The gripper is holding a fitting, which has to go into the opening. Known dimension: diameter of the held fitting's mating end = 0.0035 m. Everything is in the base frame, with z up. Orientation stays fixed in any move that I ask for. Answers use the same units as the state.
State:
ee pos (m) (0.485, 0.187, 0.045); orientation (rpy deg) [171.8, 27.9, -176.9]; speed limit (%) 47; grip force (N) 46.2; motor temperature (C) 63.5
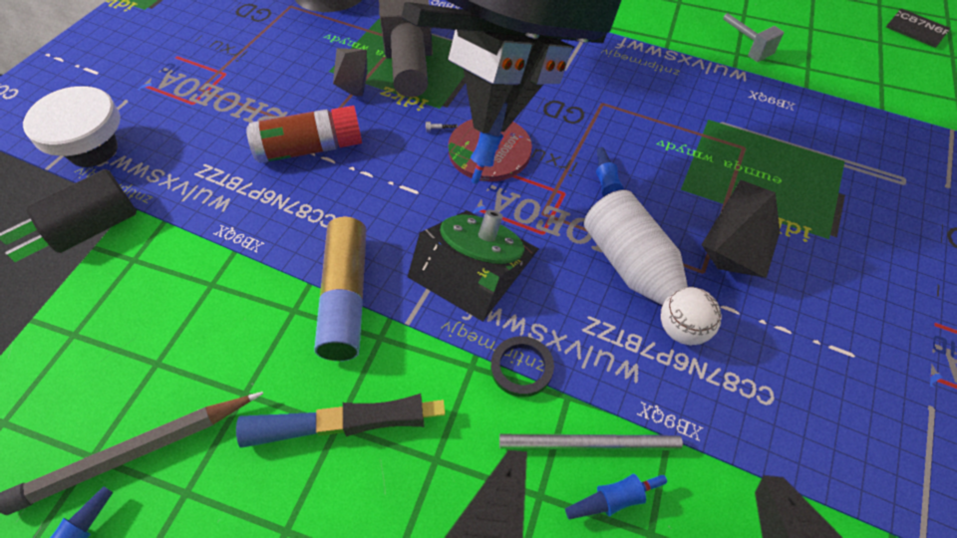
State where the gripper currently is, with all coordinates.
(0.485, 0.187, 0.045)
